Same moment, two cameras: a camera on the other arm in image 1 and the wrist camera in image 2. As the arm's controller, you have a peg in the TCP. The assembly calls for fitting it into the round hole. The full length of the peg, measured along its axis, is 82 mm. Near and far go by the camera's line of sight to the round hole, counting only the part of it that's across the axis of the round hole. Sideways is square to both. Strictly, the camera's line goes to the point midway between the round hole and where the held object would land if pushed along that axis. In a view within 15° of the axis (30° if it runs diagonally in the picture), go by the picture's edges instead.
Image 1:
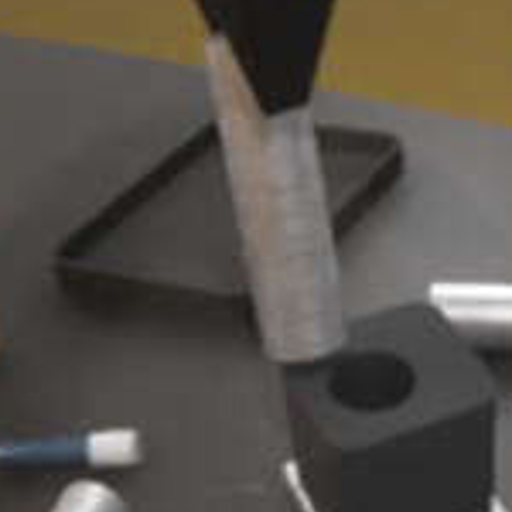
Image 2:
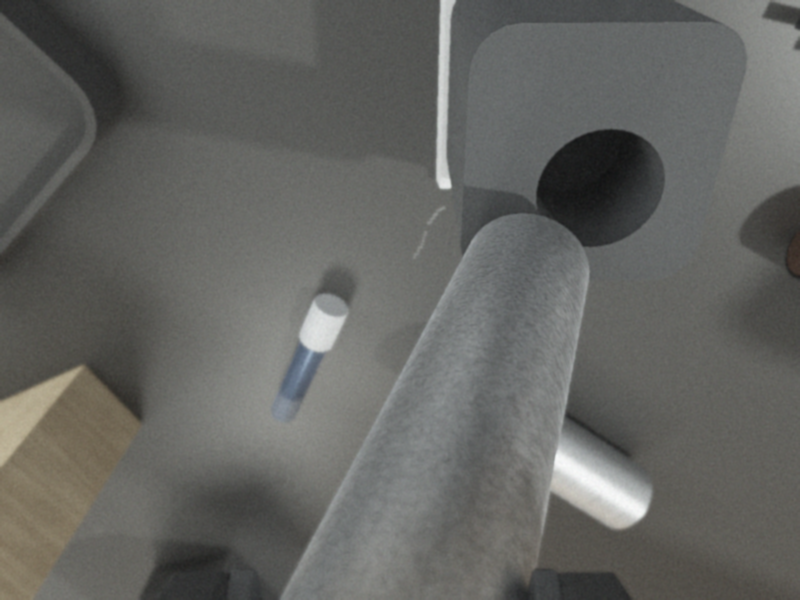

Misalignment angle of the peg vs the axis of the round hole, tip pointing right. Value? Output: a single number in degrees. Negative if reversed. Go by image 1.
4.6

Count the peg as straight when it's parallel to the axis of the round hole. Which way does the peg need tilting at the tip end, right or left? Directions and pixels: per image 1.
Left

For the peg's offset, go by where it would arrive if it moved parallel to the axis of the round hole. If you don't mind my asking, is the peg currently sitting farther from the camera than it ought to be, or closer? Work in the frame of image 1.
farther

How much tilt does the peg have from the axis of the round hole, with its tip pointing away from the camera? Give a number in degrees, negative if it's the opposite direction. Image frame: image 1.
-18.2
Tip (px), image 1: (307, 342)
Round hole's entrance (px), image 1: (372, 380)
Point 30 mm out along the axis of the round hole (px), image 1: (365, 291)
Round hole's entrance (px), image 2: (599, 191)
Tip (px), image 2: (525, 270)
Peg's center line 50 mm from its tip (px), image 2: (458, 461)
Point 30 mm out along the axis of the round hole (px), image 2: (653, 276)
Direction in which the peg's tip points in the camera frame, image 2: [0.32, -0.50, 0.80]
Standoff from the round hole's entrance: 7.6 mm
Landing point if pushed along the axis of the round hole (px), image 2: (519, 250)
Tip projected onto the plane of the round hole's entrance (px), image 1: (309, 363)
